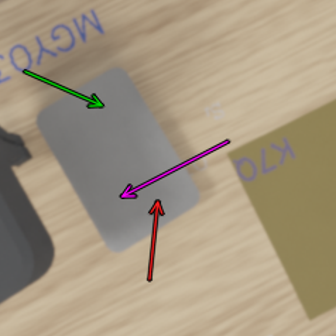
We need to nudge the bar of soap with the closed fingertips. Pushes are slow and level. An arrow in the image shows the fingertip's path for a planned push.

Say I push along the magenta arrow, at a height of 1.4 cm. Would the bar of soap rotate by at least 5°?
Yes.
